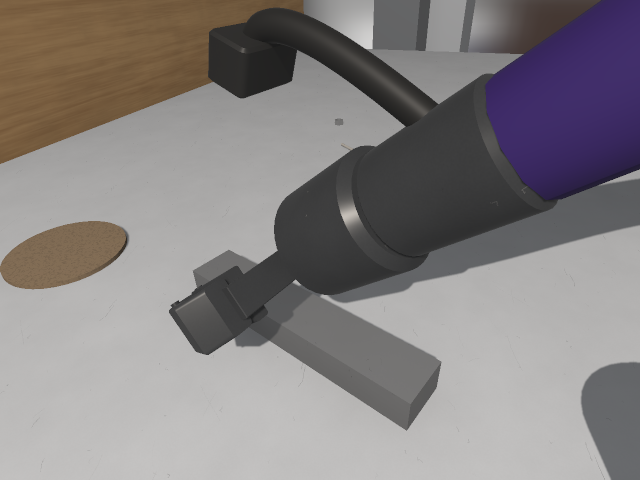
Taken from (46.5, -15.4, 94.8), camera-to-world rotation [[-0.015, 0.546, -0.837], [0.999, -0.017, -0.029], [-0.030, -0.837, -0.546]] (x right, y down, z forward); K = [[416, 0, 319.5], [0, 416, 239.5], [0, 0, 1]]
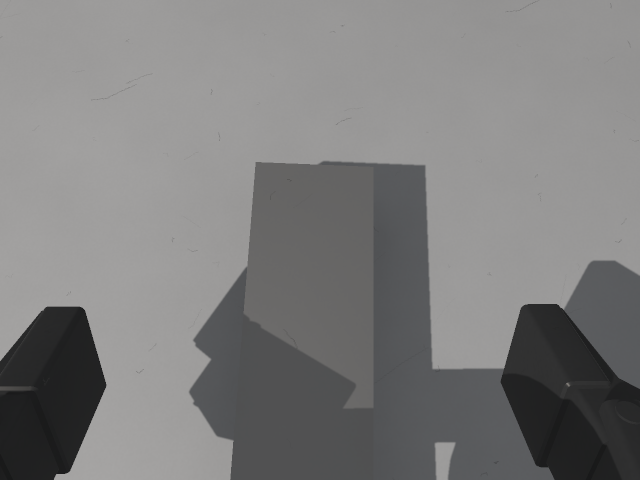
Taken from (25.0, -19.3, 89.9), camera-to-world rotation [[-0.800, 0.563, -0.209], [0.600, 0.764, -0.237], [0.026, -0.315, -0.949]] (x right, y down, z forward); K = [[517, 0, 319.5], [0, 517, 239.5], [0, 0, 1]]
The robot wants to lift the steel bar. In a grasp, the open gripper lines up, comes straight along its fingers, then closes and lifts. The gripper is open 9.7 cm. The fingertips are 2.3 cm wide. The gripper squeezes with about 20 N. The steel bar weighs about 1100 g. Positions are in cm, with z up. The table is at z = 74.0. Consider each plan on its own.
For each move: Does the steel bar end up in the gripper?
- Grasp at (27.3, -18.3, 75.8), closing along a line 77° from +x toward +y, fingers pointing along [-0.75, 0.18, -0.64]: No
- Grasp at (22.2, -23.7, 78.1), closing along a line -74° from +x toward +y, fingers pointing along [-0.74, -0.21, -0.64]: No
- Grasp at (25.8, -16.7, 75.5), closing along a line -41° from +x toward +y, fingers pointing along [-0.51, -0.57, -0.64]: Yes
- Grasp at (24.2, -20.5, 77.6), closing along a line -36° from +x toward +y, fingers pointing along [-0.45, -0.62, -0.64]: No
